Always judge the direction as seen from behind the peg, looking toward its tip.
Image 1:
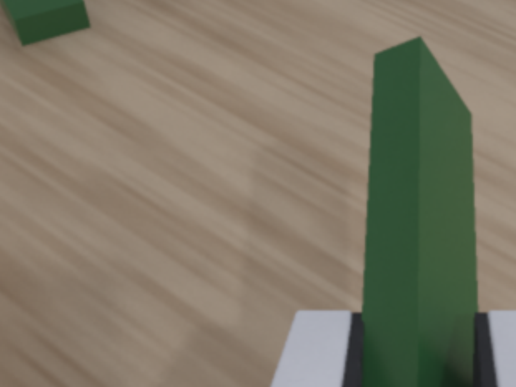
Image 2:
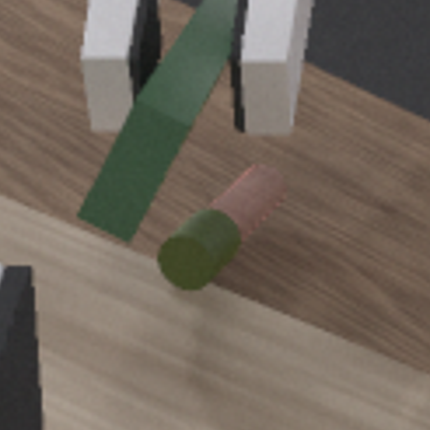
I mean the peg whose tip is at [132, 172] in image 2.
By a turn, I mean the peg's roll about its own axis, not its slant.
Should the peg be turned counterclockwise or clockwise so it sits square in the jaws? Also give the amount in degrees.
clockwise, 27°
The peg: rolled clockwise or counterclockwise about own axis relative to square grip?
counterclockwise
